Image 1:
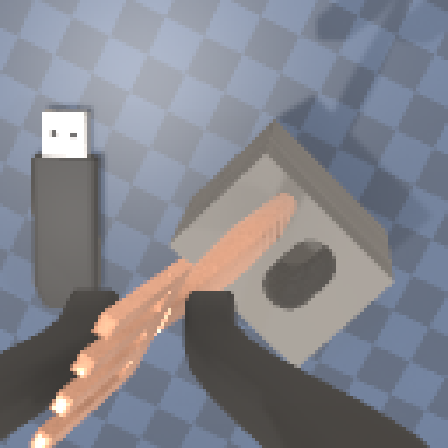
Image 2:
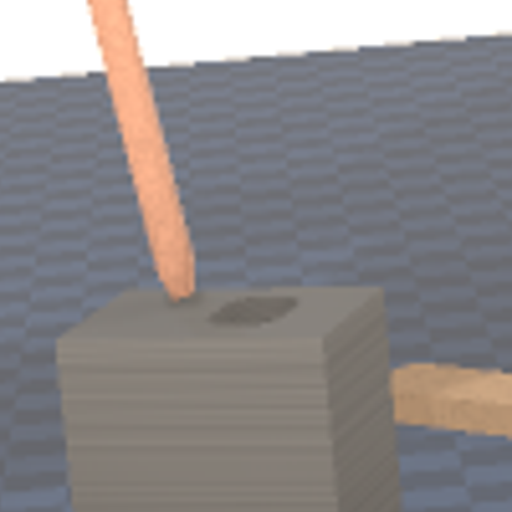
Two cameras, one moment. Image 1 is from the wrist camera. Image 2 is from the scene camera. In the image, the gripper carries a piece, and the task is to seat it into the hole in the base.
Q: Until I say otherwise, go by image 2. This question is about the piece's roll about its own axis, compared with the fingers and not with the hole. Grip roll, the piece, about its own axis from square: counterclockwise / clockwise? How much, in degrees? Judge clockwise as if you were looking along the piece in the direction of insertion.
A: clockwise, 29°

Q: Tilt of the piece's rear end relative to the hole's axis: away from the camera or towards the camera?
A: away

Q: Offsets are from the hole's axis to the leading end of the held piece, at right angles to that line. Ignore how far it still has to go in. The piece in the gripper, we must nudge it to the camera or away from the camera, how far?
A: To the camera, 11.1 mm.

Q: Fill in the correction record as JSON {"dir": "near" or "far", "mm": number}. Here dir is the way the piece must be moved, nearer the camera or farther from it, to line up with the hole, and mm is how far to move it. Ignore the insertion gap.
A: {"dir": "near", "mm": 11.1}

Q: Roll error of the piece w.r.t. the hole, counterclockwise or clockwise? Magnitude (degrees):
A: counterclockwise, 17°

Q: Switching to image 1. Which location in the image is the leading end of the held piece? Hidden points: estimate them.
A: (279, 215)

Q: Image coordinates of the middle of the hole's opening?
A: (299, 274)

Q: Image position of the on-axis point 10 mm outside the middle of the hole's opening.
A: (298, 288)

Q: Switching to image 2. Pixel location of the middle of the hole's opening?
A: (253, 310)

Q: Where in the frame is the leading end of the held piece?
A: (183, 293)

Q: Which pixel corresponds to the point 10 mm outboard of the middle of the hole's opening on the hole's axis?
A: (247, 246)

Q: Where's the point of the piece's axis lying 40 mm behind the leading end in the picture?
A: (118, 43)

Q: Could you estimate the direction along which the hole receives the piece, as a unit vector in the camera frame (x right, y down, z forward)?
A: [0.09, 0.96, 0.26]

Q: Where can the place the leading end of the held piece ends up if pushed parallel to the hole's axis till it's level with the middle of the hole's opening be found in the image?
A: (184, 301)

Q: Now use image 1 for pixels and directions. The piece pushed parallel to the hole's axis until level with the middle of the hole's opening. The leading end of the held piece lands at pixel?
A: (279, 214)
